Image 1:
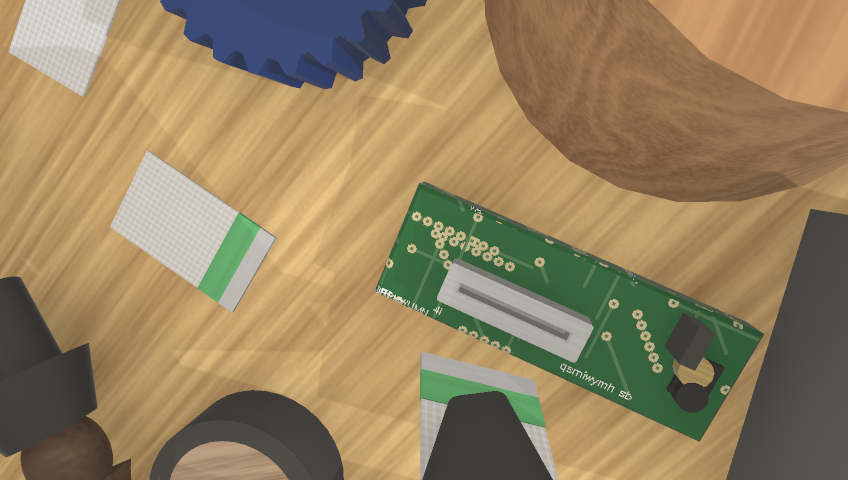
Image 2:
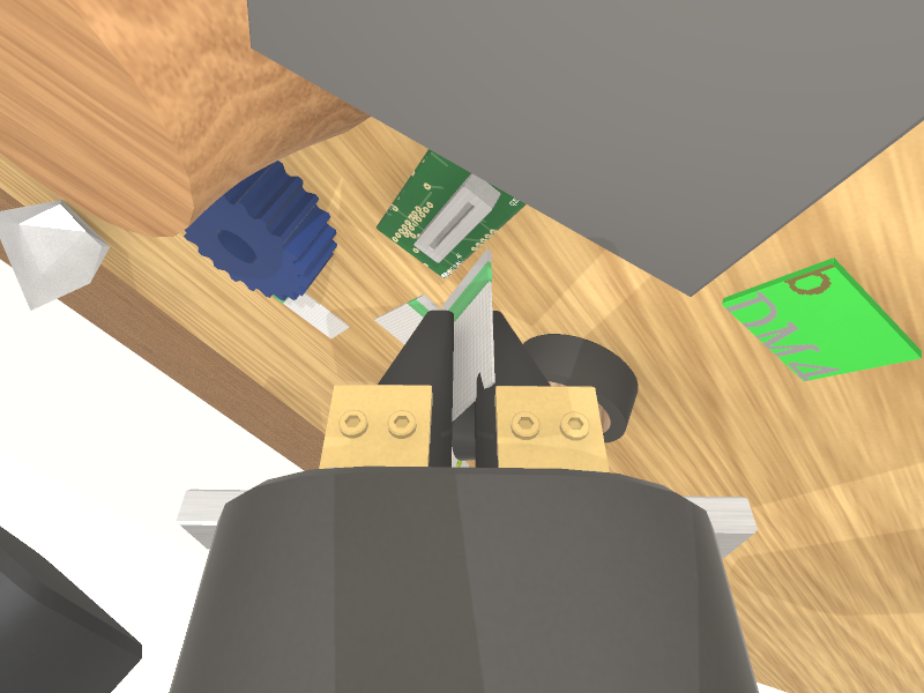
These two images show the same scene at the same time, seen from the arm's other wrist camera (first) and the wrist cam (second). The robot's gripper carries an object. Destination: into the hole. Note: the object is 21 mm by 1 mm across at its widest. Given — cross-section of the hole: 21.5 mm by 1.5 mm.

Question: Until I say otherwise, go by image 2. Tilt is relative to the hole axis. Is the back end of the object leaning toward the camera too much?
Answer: Yes

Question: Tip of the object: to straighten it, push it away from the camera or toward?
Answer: Toward

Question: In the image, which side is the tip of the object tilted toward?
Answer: Left

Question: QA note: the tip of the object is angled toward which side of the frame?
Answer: Left

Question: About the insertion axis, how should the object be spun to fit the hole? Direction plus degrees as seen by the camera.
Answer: CW 2°

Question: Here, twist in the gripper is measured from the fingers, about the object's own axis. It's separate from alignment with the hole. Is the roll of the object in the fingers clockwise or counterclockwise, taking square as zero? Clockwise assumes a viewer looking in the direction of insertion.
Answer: Clockwise

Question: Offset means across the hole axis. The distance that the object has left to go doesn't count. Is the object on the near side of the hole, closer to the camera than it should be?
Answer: No

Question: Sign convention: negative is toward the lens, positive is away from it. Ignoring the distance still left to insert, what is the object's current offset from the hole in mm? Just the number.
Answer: 3.8

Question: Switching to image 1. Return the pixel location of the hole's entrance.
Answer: [513, 312]

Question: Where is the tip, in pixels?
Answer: [478, 367]

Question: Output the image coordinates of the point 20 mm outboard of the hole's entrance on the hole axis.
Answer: [514, 352]

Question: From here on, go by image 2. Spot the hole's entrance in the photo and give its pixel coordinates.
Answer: [449, 228]

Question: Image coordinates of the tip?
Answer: [465, 278]

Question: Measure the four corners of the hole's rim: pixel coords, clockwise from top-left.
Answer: [468, 202], [474, 207], [433, 250], [428, 247]

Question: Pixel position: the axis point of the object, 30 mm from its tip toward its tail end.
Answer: [465, 385]

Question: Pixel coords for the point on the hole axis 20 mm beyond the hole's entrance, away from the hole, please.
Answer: [410, 290]

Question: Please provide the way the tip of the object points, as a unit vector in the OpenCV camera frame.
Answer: [0.02, -0.79, 0.61]

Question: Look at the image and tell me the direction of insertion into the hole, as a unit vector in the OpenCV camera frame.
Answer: [0.42, -0.78, 0.47]

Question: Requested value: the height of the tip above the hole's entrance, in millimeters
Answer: 7.1 mm

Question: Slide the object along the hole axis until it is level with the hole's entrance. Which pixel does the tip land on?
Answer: [477, 257]

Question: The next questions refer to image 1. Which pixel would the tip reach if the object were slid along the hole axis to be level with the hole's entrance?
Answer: [480, 352]
